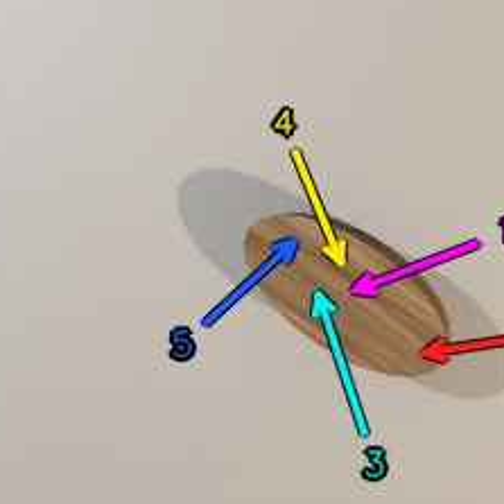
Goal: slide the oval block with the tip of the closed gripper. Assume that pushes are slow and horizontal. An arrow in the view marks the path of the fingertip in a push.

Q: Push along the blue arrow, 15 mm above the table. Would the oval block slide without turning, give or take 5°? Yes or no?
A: No
